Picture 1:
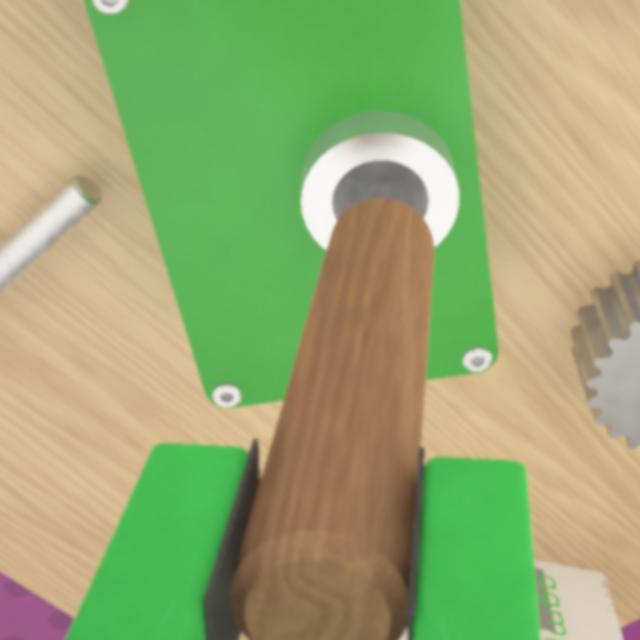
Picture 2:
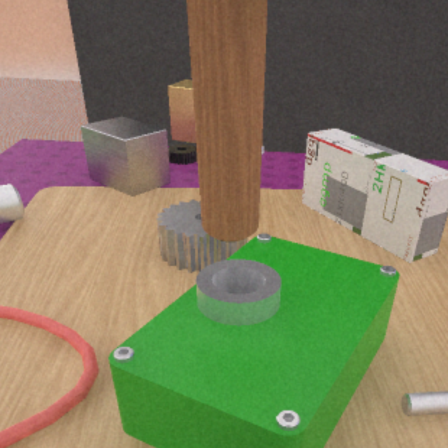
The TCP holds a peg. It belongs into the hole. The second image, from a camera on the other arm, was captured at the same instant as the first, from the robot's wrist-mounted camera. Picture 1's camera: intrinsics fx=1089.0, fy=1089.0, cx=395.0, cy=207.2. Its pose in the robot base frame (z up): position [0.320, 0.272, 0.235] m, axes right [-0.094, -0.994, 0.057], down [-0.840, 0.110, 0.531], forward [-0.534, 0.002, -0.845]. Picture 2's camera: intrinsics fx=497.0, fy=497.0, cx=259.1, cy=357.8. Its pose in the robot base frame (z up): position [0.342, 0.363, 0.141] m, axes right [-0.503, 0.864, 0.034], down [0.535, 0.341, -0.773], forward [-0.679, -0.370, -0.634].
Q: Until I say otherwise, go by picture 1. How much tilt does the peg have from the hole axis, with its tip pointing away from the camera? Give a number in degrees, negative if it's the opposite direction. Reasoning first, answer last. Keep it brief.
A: Tip at (382, 242)
50 mm back along its center line: (357, 385)
If it were straight, that would be at (398, 430)
The difference has a component of 43.5 px closer to the camera
At about 5.12 px/mm, that's 43.5 / 5.12 = 8.5 mm
Its rear end leans asin(8.5 / 50) = 10° that way, so its tip points farther from the camera
Answer: 10

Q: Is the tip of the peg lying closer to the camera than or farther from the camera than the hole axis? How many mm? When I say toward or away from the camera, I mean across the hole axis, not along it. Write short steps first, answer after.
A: Picture 1: tip at (382, 242), hole at (380, 202)
Picture 2: tip at (230, 227), hole at (238, 279)
Let g be the gap along the axis, d the offset away from picture 1's camera, and s the offset to the right in picture 1
s ≈ -0.2 mm
In picture 1 it looks 7.4 mm out along the axis: 0.53 g + 0.85 d = 7.4
In picture 2 it looks 17.6 mm out along the axis: 0.86 g + 0.42 d + 0.28 s = 17.6
Solving: g = 23.4 mm, d = -5.9 mm
Answer: 5.9 mm closer

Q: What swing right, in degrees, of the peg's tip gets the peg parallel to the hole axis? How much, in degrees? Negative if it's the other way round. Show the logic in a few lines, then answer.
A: Tip at (382, 242)
50 mm back along its center line: (357, 385)
If it were straight, that would be at (398, 430)
The difference has a component of 36.4 px left
At about 6.85 px/mm, that's 36.4 / 6.85 = 5.3 mm
Its rear end leans asin(5.3 / 50) = 6° that way, so its tip points right
Answer: -6

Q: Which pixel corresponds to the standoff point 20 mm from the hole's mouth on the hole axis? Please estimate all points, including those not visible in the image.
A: (385, 257)

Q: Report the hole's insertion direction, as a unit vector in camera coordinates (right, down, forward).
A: [-0.06, -0.53, 0.85]

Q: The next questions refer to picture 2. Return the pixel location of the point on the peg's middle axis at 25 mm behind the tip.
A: (229, 159)

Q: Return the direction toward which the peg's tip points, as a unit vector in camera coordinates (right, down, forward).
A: [-0.03, 0.63, 0.78]

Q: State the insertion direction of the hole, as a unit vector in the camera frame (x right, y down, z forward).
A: [-0.03, 0.77, 0.63]

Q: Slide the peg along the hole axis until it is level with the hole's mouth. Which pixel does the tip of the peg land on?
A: (230, 286)

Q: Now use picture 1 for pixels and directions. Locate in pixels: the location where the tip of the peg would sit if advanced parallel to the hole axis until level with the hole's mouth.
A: (377, 178)
